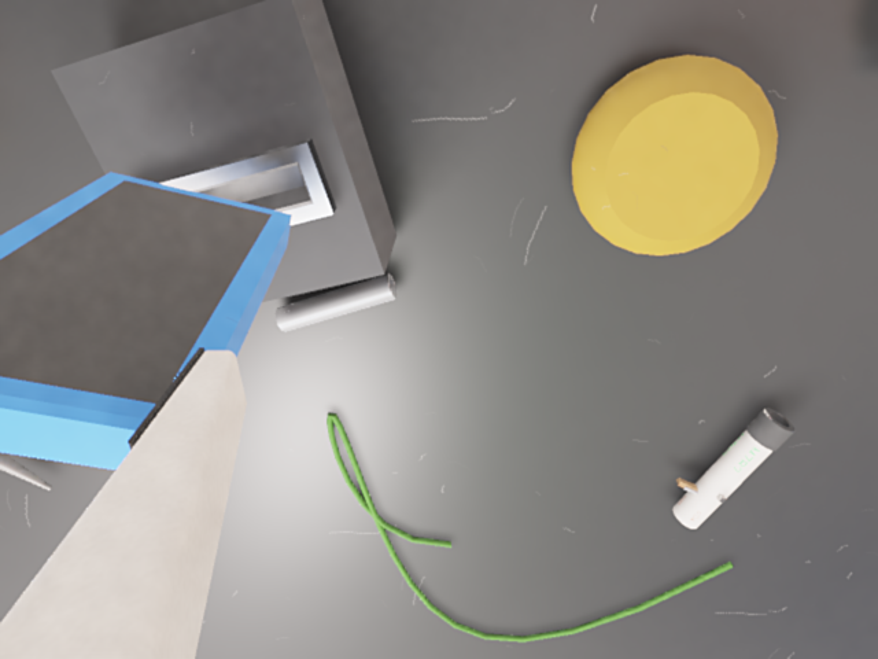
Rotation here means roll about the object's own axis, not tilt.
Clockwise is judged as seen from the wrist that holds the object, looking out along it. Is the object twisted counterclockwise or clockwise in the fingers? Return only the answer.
Clockwise
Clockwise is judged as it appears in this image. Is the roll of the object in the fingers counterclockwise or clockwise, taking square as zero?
Clockwise
